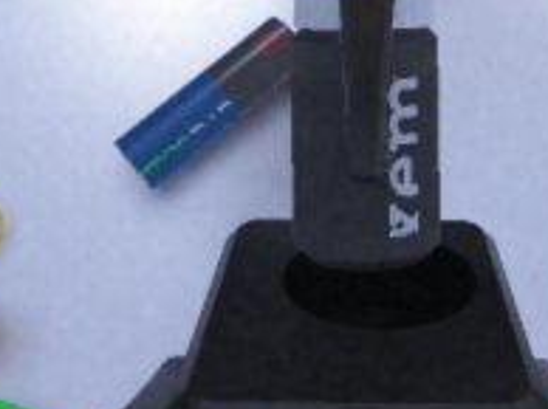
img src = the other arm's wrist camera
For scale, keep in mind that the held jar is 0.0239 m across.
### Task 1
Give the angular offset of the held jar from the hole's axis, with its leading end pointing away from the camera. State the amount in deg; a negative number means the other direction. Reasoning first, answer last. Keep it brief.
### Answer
If it were straight, the held jar would be seen about 64° from end-on
It's seen about 72° from end-on
Its back end leans 72 - 64 = 8° further from the camera, so its leading end points nearer to the camera
=> -8
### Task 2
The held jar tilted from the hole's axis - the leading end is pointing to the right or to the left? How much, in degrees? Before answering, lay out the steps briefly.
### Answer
Leading end at [366, 249]
10 mm back along its center line: [366, 188]
If it were straight, that would be at [367, 191]
The difference has a component of 1.3 px to the left
At about 6.21 px/mm, that's 1.3 / 6.21 = 0.2 mm
Its back end leans asin(0.2 / 10) = 1° that way, so its leading end points to the right
=> Right, 1 degree
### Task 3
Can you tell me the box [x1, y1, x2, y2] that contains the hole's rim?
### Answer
[281, 232, 477, 329]
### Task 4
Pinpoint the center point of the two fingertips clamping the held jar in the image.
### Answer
[368, 144]
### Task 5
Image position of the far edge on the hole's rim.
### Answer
[379, 232]
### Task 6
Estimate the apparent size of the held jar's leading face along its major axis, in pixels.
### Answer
122 px
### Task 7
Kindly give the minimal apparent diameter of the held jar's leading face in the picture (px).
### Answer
39 px
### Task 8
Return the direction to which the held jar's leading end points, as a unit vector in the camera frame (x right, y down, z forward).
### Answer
[0.01, 1.00, 0.02]
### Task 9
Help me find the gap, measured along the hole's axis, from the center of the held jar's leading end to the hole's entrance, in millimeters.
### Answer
3.9 mm
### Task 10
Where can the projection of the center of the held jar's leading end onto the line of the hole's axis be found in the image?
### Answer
[379, 253]
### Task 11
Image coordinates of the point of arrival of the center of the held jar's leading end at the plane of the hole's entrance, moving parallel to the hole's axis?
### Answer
[366, 271]
